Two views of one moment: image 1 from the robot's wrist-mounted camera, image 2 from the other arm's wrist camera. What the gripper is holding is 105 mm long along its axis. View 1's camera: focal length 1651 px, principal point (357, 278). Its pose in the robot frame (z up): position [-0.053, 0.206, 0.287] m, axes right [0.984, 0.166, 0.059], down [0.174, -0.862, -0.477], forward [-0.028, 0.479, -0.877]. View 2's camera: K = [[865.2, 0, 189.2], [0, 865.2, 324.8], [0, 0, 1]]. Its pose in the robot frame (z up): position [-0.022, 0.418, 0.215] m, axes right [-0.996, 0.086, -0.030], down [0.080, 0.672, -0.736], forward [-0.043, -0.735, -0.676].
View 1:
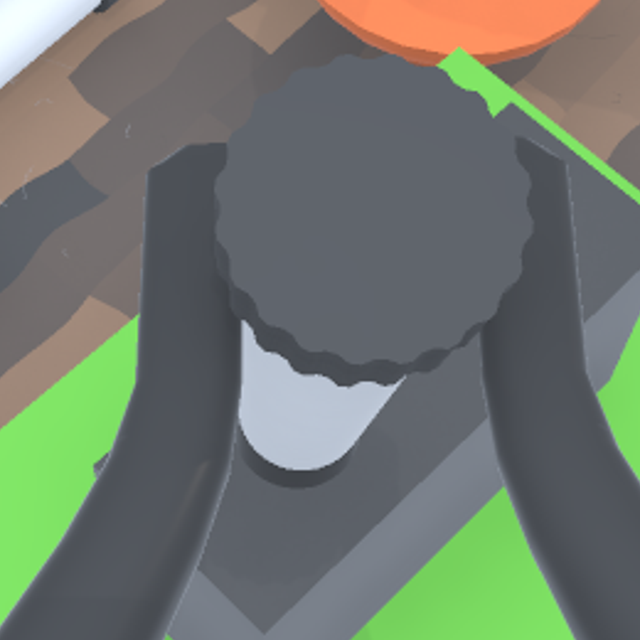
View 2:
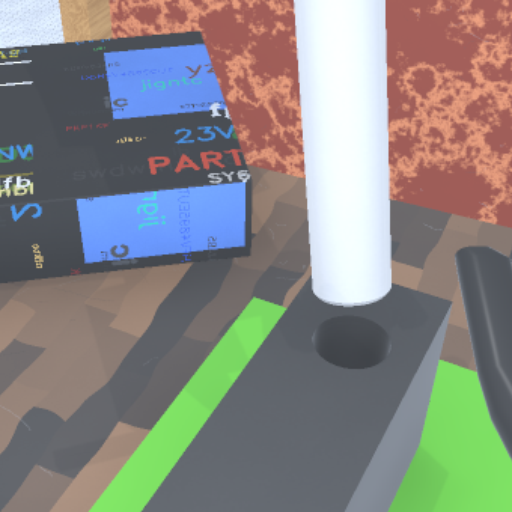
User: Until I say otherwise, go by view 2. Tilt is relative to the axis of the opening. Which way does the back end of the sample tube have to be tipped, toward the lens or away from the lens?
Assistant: Toward the lens
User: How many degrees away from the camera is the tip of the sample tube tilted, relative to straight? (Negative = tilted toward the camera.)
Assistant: -15°
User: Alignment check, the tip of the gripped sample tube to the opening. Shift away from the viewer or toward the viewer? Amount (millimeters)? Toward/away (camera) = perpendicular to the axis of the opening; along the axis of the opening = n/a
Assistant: toward, 1.8 mm
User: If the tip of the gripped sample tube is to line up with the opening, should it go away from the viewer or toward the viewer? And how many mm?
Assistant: toward, 1.8 mm
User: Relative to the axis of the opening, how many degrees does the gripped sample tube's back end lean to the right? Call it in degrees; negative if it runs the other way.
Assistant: -9
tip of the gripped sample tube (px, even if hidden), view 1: (301, 407)
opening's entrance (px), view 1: (296, 429)
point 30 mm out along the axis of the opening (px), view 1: (304, 325)
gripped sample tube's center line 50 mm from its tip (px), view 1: (324, 344)
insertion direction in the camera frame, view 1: [-0.06, 0.48, 0.88]
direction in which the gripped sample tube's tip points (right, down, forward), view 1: [-0.08, 0.19, 0.98]
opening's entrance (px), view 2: (351, 341)
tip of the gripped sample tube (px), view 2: (351, 291)
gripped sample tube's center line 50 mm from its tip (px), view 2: (340, 32)
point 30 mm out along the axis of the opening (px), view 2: (367, 224)
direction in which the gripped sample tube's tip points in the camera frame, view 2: [0.12, 0.89, 0.43]
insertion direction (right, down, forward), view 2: [0.03, 0.74, 0.68]
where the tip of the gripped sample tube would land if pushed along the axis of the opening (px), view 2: (346, 334)
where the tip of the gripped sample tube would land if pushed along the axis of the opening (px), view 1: (298, 445)
